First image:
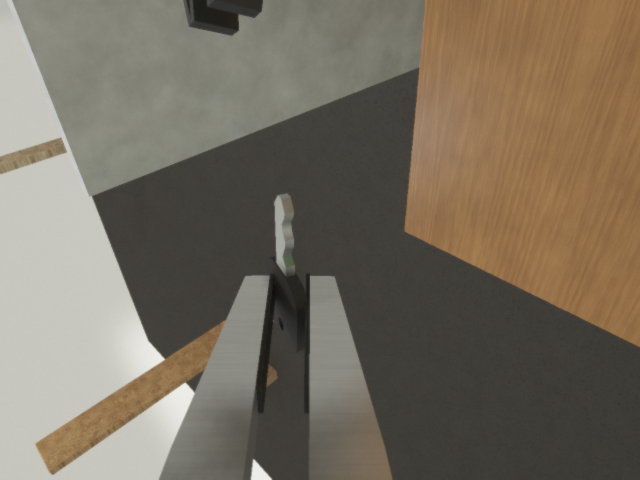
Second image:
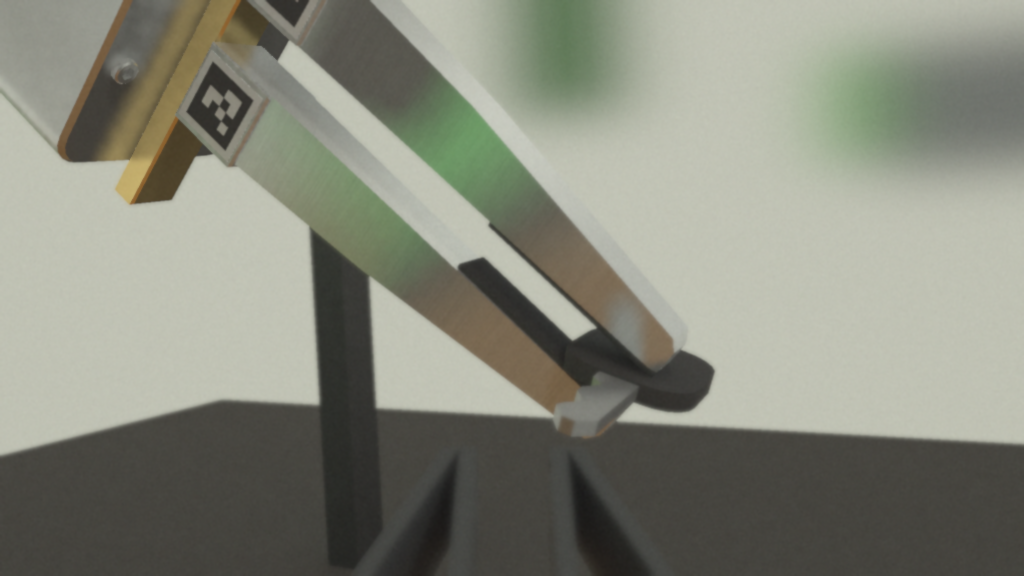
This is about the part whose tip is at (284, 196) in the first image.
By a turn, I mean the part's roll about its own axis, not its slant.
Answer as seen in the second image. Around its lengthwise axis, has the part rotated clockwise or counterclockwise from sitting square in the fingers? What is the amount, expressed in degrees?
Counterclockwise, 24.3 deg
